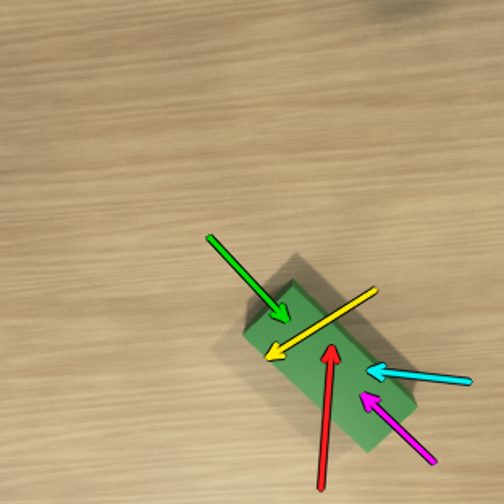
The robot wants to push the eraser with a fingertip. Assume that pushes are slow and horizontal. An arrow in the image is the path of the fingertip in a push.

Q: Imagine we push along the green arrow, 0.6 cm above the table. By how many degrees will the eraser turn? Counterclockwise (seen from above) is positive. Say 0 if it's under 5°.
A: 0
